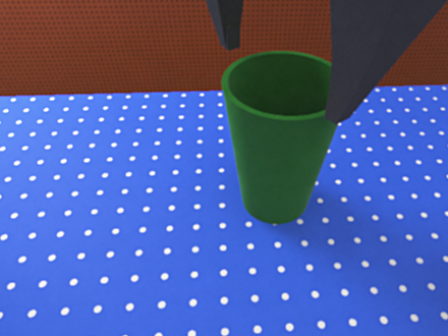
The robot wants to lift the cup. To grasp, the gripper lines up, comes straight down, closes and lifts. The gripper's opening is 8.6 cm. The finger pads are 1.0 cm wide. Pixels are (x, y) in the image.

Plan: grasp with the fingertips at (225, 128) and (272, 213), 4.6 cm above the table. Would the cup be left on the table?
No
